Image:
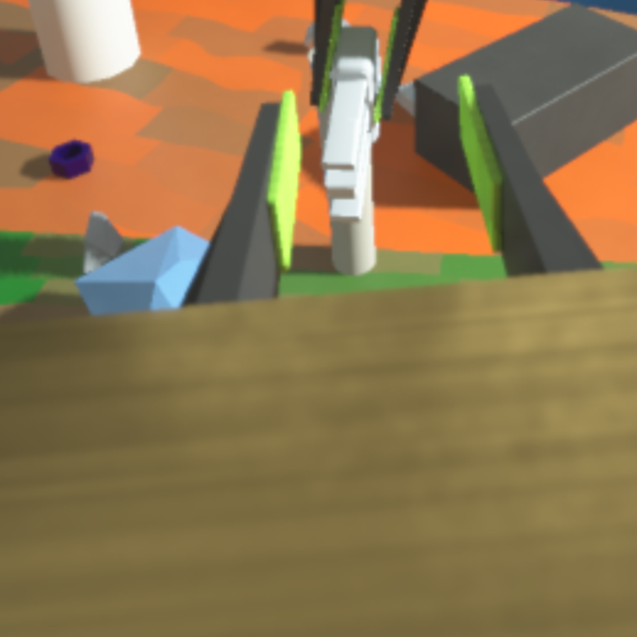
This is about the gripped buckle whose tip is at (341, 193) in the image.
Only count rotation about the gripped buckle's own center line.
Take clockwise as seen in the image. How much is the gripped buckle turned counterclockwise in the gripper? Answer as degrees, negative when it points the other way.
10
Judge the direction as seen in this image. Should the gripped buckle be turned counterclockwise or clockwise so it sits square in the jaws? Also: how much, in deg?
10 deg clockwise
